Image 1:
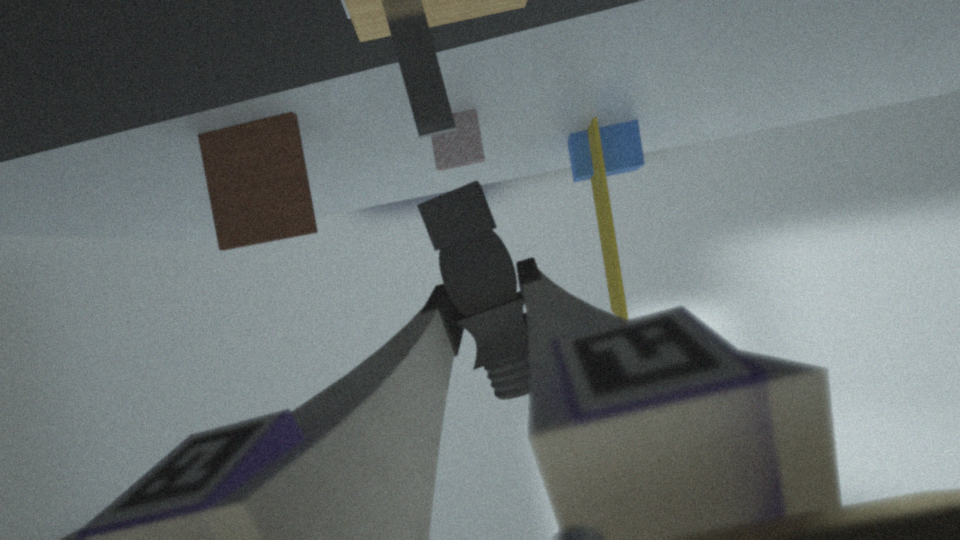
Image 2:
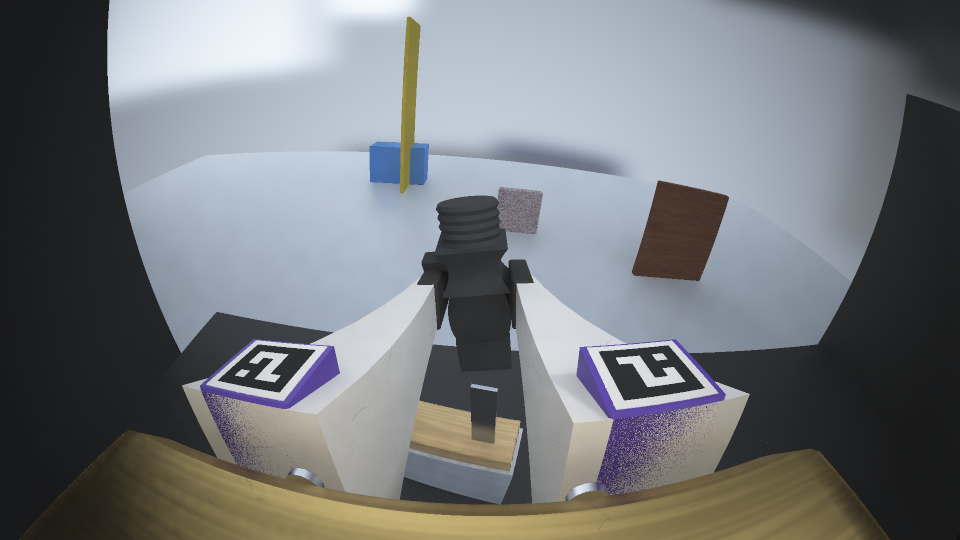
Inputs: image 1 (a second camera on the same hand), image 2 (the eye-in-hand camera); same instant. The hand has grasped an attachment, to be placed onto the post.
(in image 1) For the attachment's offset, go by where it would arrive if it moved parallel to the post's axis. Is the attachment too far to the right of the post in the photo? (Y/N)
N
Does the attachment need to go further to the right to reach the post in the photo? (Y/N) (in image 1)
Y
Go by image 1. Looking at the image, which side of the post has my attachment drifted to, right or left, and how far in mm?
Left, 1.9 mm
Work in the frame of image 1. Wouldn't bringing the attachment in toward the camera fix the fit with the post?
No
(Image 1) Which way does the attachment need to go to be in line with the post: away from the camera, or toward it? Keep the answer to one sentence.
It needs to go away from the camera.
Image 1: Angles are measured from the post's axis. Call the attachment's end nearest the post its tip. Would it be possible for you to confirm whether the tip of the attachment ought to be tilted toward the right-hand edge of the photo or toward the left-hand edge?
It ought to be tilted toward the right-hand edge.
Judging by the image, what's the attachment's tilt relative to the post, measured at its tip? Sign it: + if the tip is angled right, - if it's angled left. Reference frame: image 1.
-6°
